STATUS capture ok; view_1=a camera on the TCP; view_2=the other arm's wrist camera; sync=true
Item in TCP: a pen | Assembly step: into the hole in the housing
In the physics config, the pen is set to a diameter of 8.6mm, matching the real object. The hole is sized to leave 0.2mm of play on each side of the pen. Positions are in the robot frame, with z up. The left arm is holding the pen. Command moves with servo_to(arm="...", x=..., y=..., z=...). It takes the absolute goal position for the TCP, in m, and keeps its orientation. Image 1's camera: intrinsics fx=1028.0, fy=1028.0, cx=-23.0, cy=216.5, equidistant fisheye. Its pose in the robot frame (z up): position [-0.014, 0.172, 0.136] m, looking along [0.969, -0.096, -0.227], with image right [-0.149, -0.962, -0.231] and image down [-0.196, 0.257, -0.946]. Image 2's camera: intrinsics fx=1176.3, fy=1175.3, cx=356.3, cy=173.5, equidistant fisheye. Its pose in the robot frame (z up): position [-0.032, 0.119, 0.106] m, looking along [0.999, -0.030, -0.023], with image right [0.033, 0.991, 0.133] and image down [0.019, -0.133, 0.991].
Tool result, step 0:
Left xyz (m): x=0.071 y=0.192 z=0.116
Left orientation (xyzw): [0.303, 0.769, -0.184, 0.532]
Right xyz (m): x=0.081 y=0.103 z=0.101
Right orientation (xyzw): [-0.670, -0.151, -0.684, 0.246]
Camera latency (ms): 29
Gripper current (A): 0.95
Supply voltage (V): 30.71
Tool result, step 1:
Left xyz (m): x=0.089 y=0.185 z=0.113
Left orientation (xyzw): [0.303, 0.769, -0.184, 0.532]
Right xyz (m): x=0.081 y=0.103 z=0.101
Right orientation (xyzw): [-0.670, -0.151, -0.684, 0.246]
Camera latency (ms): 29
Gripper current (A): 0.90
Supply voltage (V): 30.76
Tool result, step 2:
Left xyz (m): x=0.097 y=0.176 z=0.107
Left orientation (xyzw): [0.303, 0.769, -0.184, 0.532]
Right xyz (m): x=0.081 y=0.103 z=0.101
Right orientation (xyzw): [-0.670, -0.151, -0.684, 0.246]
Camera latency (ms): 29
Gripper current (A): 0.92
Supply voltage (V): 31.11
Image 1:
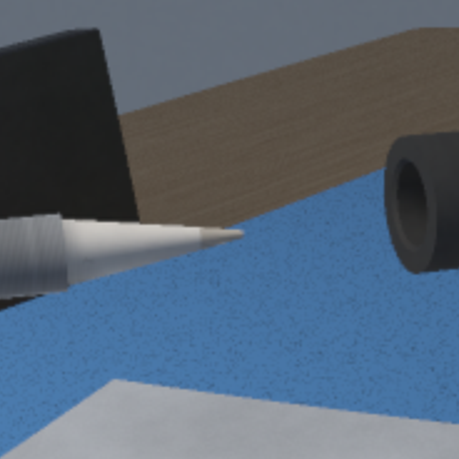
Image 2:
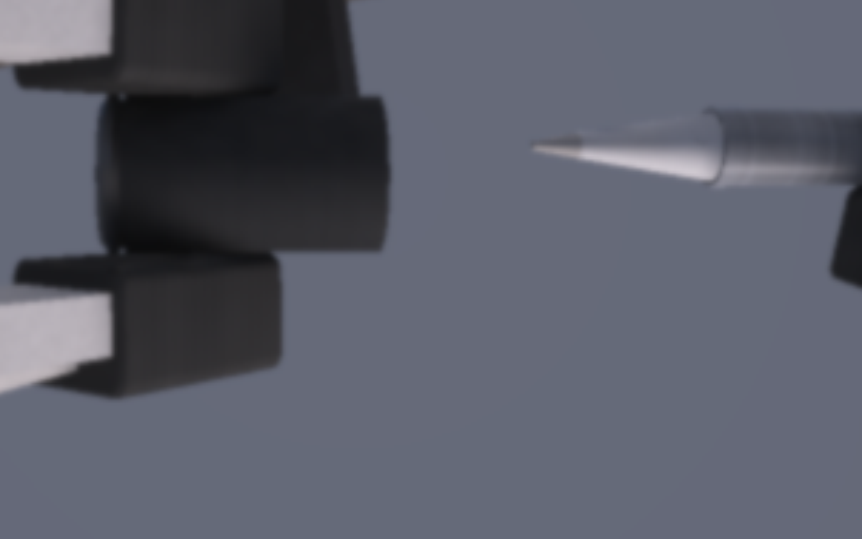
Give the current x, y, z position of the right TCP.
x=0.081 y=0.103 z=0.101
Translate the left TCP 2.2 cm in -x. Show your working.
Now at x=0.097 y=0.176 z=0.107
Move by x=-0.022 y=0.000 z=0.000
x: 0.097 - 0.022 = 0.075
y: 0.176 + 0.000 = 0.176
z: 0.107 + 0.000 = 0.107
So: servo_to(arm="left", x=0.075, y=0.176, z=0.107)
